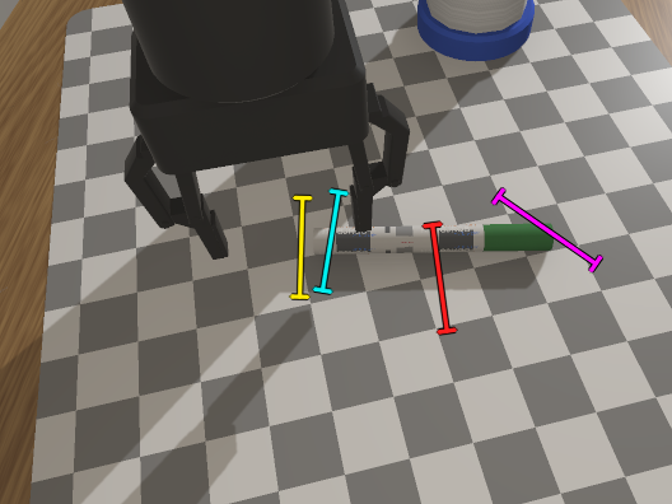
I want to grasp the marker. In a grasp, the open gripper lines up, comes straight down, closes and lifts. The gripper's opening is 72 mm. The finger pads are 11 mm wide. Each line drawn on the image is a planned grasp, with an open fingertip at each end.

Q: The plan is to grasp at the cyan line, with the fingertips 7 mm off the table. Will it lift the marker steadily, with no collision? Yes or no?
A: Yes
